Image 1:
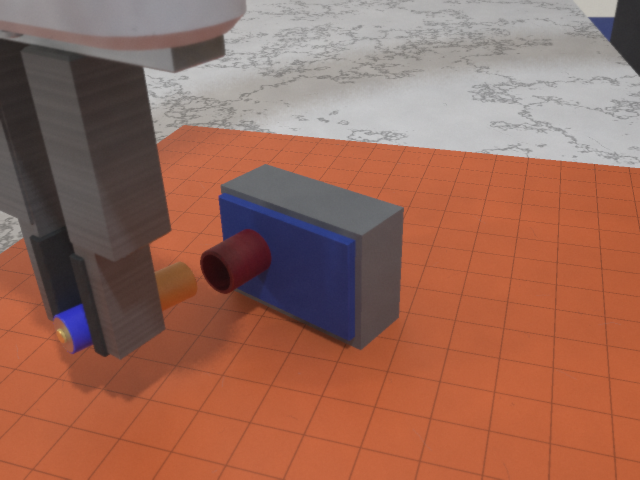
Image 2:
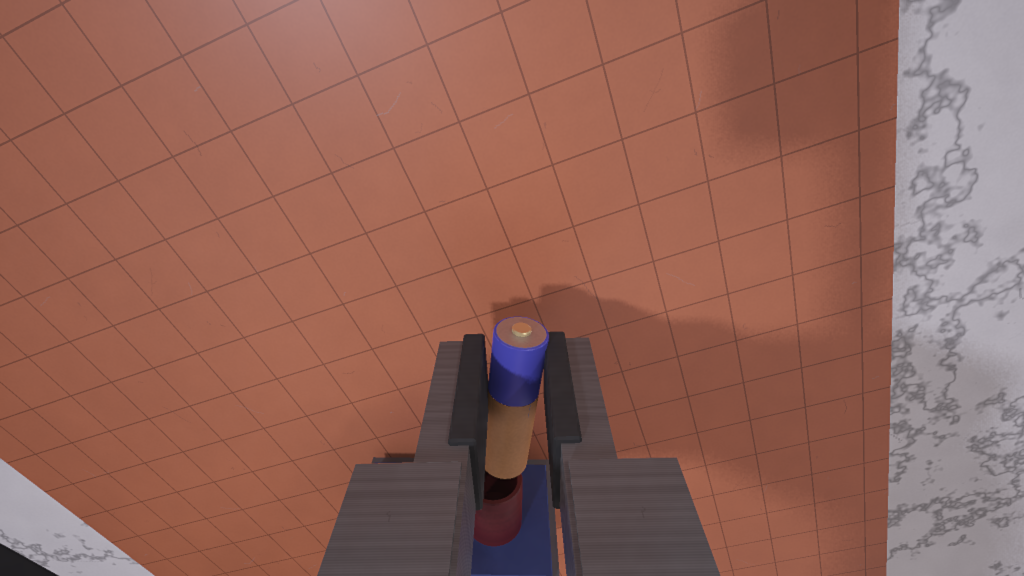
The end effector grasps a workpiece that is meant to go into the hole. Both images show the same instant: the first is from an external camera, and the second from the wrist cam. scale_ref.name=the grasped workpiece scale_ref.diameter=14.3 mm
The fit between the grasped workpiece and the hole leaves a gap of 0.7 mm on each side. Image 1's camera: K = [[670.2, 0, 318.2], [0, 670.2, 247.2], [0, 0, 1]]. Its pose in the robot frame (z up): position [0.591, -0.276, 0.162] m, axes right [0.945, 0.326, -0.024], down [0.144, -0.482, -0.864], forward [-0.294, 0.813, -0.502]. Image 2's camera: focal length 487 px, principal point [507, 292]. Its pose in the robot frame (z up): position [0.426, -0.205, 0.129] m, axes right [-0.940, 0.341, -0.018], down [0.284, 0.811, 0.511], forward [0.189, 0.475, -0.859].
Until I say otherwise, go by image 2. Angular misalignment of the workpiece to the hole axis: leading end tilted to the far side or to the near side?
far side
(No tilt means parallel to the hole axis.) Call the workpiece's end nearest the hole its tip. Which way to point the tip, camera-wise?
Toward the camera.
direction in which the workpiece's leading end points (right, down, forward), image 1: [0.70, -0.35, 0.62]
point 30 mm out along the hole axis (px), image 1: [155, 308]
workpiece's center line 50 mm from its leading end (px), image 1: [63, 335]
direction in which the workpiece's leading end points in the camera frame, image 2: [-0.09, 0.84, 0.54]
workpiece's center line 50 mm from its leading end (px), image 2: [521, 331]
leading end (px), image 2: [503, 459]
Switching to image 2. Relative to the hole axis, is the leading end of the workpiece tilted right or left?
left
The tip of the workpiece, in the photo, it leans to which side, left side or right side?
left
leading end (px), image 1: [186, 278]
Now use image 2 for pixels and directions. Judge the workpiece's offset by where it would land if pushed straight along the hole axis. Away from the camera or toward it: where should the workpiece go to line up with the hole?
Away from it
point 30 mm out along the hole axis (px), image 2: [492, 412]
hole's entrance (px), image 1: [216, 272]
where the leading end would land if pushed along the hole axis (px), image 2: [504, 484]
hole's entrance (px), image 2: [493, 479]
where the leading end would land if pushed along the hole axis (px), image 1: [209, 265]
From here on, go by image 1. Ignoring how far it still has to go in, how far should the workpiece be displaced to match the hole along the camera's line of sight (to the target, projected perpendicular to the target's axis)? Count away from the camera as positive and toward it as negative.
-1.4 mm
